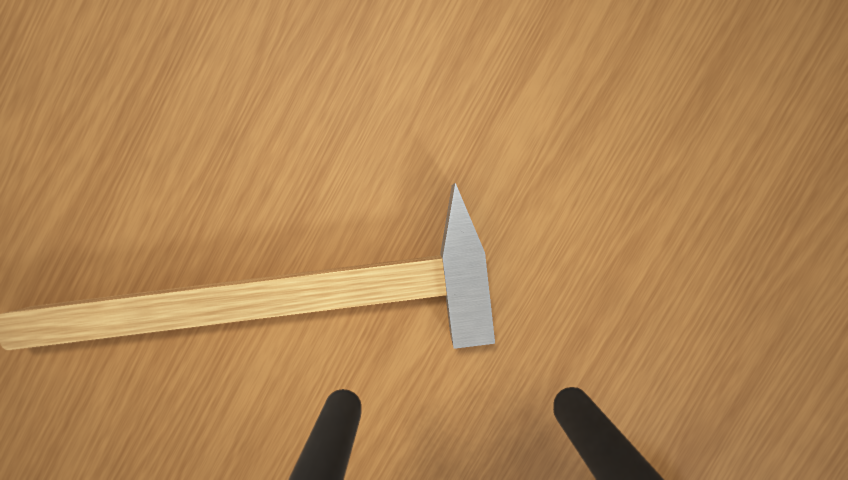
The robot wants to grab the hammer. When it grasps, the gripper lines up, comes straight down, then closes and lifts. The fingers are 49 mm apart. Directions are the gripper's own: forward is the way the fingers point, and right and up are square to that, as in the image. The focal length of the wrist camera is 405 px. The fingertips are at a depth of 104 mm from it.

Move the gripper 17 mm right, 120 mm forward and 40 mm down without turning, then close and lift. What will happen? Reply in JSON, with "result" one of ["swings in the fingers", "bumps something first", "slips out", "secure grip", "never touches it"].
{"result": "never touches it"}
